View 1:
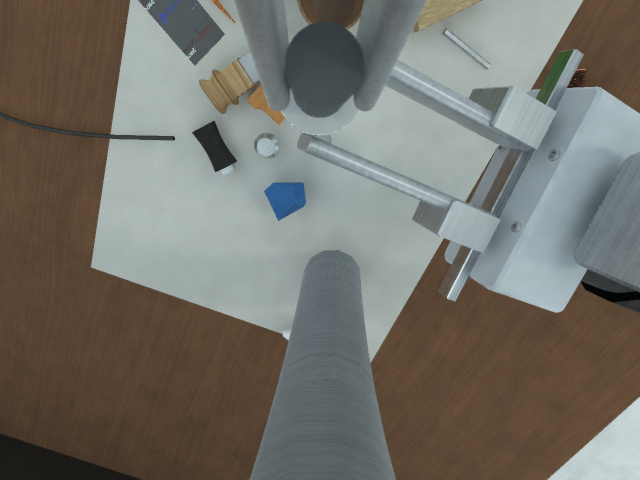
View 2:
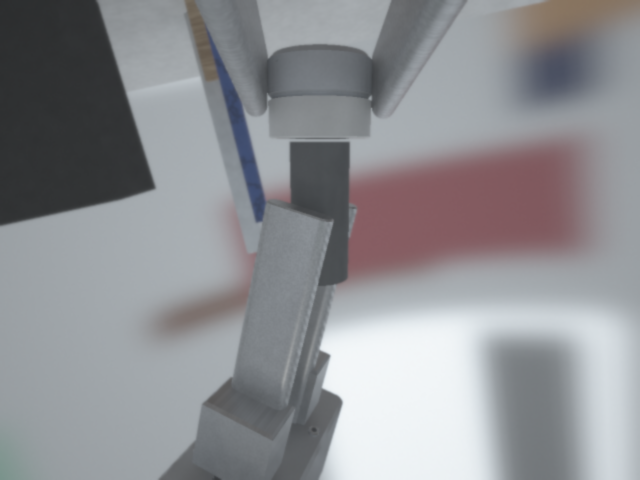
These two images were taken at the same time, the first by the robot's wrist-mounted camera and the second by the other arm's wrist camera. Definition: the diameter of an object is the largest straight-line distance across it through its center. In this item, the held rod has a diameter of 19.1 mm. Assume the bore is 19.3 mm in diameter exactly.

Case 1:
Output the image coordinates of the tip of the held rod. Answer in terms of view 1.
(320, 88)
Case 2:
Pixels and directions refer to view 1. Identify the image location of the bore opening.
(320, 88)
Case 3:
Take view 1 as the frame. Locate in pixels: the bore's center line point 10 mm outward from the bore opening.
(320, 85)
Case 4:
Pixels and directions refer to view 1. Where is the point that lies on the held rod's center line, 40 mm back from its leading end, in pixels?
(323, 68)
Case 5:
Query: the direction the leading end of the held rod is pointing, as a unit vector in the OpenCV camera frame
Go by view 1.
[-0.02, -0.25, 0.97]
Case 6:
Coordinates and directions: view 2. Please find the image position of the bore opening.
(319, 138)
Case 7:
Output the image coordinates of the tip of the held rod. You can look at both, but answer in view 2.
(319, 141)
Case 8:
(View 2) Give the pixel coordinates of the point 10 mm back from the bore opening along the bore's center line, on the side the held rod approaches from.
(319, 170)
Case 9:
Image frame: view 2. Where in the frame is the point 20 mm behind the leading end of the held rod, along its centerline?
(319, 205)
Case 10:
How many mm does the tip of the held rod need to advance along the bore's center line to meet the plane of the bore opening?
1 mm
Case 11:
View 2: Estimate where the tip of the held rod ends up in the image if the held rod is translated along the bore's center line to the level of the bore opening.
(319, 138)
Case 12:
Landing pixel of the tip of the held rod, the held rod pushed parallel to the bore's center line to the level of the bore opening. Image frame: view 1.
(320, 88)
